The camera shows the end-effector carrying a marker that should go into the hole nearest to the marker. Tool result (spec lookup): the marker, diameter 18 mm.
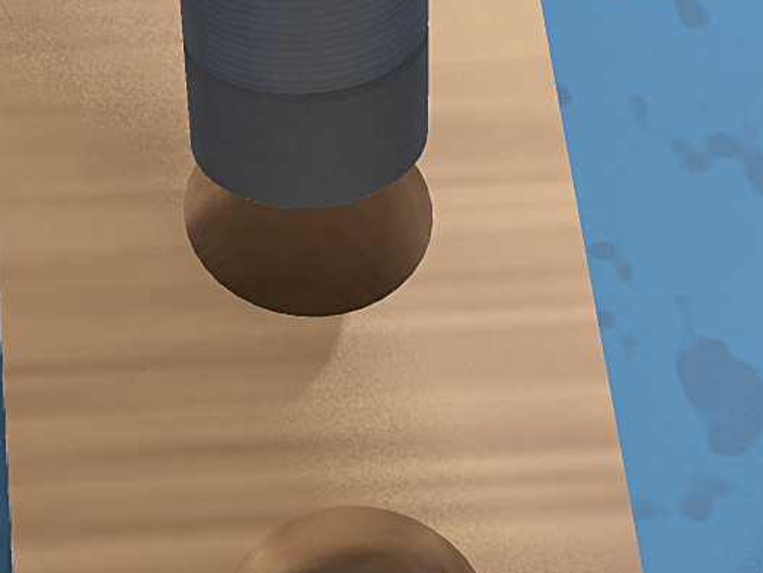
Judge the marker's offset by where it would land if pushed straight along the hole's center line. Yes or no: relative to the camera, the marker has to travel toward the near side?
No

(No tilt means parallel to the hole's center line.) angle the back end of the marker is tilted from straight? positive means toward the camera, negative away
-17°

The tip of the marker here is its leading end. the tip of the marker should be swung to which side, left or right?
left

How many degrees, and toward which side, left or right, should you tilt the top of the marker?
8 degrees, right

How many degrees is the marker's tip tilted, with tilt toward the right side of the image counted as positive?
8°

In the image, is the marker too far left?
Yes
